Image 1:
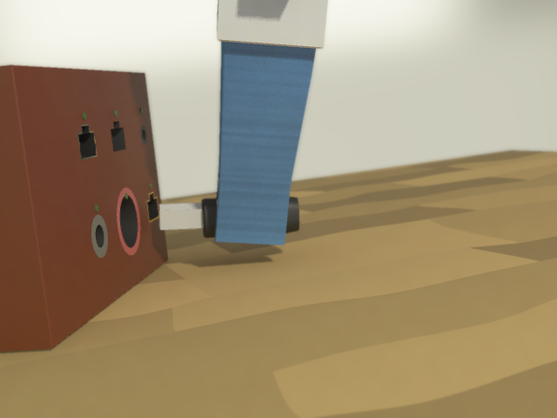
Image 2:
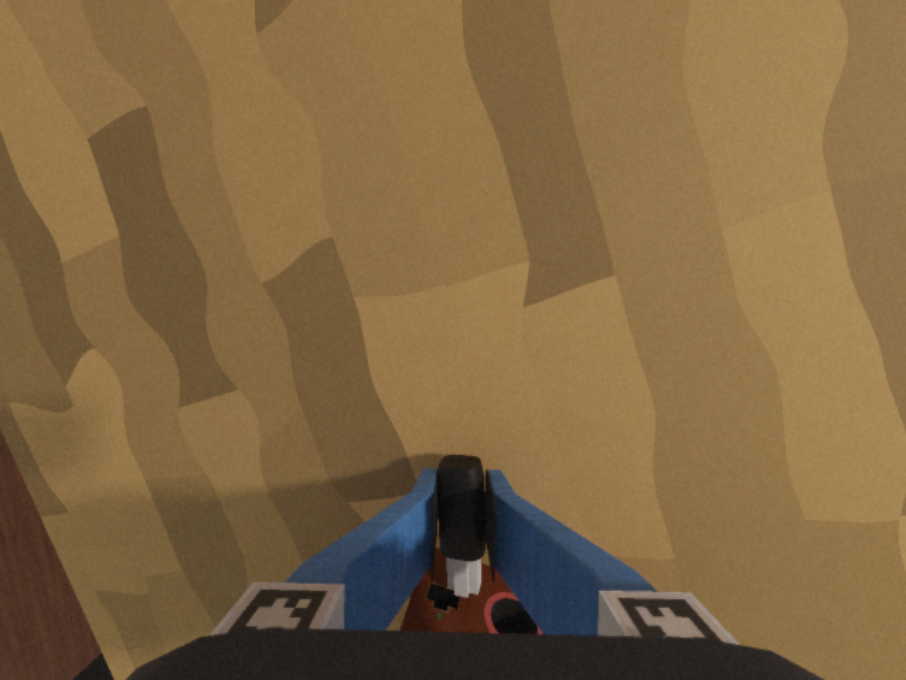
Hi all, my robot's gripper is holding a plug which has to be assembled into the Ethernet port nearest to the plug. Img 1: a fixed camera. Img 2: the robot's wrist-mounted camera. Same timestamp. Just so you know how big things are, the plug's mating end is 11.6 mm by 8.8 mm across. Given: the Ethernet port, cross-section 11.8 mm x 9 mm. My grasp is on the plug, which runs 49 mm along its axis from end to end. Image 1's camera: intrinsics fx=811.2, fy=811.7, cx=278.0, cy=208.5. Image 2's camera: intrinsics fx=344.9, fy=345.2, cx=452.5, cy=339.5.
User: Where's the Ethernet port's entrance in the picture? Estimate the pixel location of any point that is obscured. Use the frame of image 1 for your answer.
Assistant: [152, 209]

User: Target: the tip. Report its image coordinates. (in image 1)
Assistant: [159, 219]

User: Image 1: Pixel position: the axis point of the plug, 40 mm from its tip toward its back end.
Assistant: [272, 214]

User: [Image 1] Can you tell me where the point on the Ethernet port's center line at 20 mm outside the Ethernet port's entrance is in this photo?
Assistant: [206, 204]

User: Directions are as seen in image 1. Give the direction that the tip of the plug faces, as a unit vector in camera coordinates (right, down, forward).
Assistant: [-0.99, 0.04, -0.12]

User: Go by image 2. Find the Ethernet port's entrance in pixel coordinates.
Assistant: [443, 595]

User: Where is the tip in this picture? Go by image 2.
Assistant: [464, 585]

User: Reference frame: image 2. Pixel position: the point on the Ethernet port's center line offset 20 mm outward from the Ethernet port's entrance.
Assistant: [454, 551]

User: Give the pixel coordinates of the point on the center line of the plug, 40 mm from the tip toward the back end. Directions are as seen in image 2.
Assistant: [461, 484]

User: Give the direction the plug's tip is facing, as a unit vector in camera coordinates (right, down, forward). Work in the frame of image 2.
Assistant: [0.04, 1.00, 0.08]

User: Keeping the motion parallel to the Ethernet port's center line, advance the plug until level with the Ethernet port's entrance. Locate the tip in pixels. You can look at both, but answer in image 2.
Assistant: [462, 594]

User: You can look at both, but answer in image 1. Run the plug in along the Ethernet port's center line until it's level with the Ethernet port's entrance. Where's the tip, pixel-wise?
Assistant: [148, 220]

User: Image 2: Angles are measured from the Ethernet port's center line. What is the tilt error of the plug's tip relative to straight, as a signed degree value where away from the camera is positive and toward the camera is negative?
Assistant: -4°

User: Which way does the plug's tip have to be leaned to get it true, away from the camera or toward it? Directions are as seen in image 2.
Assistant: Away

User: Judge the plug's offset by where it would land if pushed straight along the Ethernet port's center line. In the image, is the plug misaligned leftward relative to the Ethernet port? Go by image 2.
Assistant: No

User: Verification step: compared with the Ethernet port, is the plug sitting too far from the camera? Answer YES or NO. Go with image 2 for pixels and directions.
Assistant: YES

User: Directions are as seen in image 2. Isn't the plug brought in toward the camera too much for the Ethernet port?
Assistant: No

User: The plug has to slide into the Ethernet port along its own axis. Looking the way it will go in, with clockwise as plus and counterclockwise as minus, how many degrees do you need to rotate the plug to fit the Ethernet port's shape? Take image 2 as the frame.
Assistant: -6°

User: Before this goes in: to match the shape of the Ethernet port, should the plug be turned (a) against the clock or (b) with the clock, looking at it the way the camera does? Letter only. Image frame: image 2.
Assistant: a

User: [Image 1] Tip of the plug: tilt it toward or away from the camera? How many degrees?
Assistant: Away, 16°
